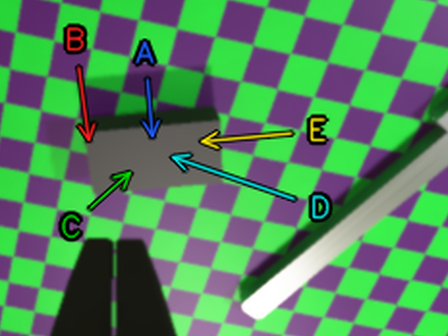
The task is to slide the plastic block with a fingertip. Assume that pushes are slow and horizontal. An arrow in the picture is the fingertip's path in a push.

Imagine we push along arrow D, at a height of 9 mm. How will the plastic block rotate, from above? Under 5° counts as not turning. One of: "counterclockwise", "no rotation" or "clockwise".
no rotation
